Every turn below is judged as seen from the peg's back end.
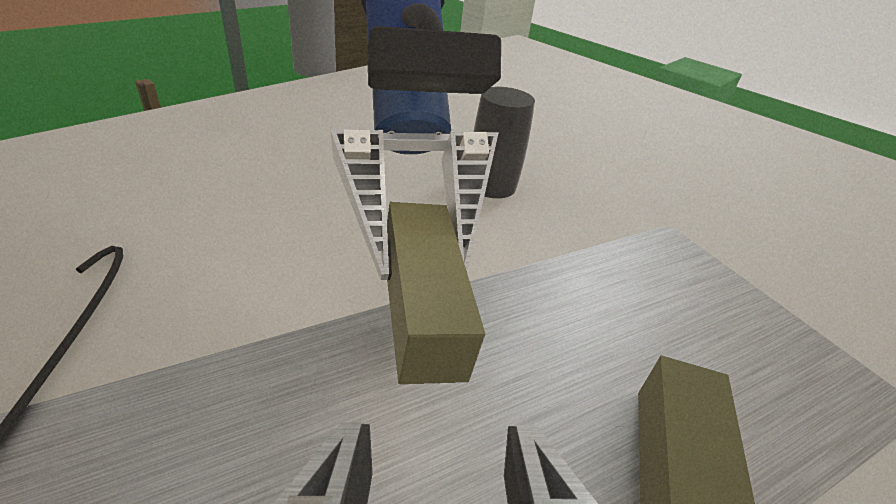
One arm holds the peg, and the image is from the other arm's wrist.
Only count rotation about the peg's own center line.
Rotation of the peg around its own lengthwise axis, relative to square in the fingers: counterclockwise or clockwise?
counterclockwise

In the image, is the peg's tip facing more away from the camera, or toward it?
toward
